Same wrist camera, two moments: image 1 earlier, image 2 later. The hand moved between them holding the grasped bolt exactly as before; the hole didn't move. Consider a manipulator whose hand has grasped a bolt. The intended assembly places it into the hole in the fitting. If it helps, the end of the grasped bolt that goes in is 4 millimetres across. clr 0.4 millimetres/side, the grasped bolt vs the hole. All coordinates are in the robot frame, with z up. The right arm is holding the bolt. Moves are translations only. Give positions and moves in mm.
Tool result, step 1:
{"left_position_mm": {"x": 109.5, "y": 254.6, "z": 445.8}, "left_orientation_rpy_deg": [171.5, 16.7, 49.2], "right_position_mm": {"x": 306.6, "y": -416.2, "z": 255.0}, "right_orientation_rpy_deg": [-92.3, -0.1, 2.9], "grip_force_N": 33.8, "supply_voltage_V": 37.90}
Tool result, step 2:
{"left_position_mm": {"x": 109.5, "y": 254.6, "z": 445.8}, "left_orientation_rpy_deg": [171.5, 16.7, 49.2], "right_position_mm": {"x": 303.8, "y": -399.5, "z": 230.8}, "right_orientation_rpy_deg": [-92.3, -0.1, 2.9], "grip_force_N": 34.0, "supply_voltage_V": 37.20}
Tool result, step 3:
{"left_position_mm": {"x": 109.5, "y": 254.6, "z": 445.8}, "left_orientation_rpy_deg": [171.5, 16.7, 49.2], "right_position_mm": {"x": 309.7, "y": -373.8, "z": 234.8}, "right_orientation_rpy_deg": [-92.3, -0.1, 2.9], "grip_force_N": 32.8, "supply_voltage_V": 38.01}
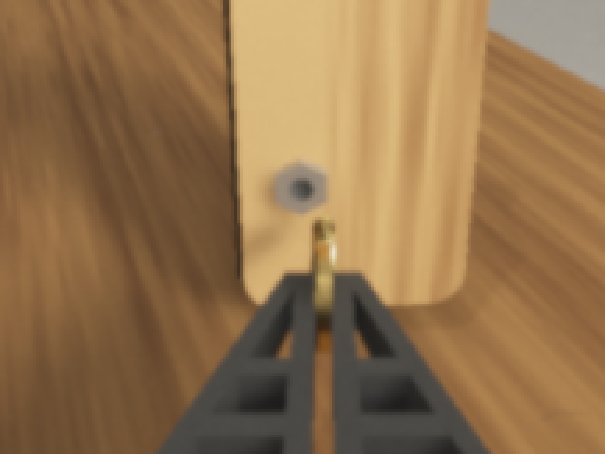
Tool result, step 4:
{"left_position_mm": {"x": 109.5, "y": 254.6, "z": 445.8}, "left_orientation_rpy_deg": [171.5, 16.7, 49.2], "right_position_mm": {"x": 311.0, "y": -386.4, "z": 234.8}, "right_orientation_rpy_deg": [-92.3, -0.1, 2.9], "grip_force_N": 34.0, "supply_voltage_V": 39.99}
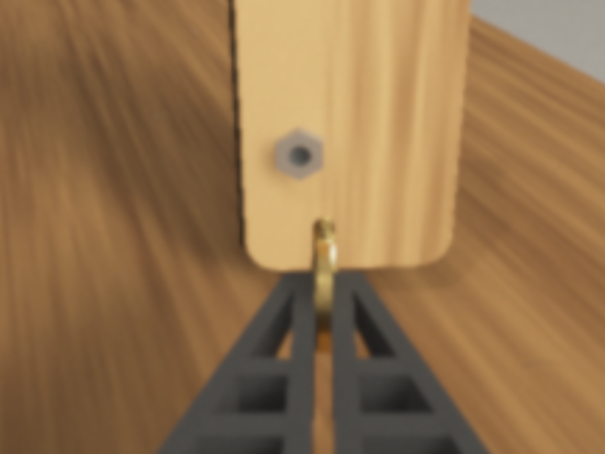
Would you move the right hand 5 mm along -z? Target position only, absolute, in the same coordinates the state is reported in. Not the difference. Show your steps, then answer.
Now at {"x": 311.0, "y": -386.4, "z": 234.8}
Move by {"x": 0.0, "y": 0.0, "z": -5.0}
x: 311.0 + 0.0 = 311.0
y: -386.4 + 0.0 = -386.4
z: 234.8 - 5.0 = 229.8
So: {"x": 311.0, "y": -386.4, "z": 229.8}
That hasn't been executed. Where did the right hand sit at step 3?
{"x": 309.7, "y": -373.8, "z": 234.8}
